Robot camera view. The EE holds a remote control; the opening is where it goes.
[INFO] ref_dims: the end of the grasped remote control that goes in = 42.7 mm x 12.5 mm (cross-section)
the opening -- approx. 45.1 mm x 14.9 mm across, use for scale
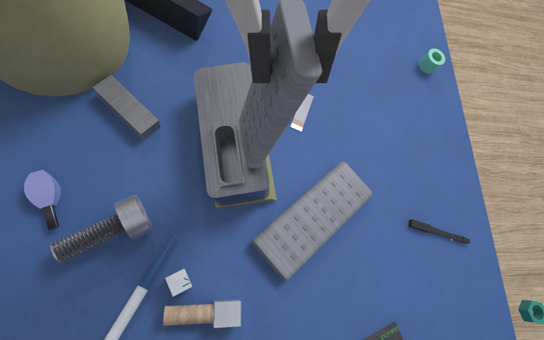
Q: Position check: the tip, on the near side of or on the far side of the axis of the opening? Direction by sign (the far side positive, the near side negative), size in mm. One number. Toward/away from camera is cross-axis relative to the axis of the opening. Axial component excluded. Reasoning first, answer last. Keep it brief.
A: Tip at (250,141), opening at (227,153)
Gap along the axis ≈ 1.8 mm
Pushed straight in, it lands at (250,142)
Its miss has a component of 4.4 px to the far side
Scale that way ≈ 1.26 px/mm
Offset = 4.4 / 1.26 = 3.5 mm
Final answer: 3.5
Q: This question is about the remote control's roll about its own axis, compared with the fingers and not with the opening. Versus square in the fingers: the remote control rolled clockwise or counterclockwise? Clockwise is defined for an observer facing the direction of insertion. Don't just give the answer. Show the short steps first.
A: Across its tip, its midline runs from (243,142) to (257,141)
Square in the fingers, that would run from (242,140) to (257,142)
So it's rolled about 11° counterclockwise
Final answer: counterclockwise
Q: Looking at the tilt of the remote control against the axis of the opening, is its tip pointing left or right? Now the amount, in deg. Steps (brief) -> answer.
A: Tip at (250,141)
50 mm back along its center line: (265,108)
If it were straight, that would be at (244,111)
The difference has a component of 21.5 px right
At about 1.66 px/mm, that's 21.5 / 1.66 = 13.0 mm
Its tail end leans asin(13.0 / 50) = 15° that way, so its tip points left
Final answer: left, 15 degrees
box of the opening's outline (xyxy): [215, 125, 239, 182]
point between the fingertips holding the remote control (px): (289,73)
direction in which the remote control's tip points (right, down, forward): [-0.25, 0.31, 0.92]
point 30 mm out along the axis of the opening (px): (221,138)
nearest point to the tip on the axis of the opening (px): (226,152)
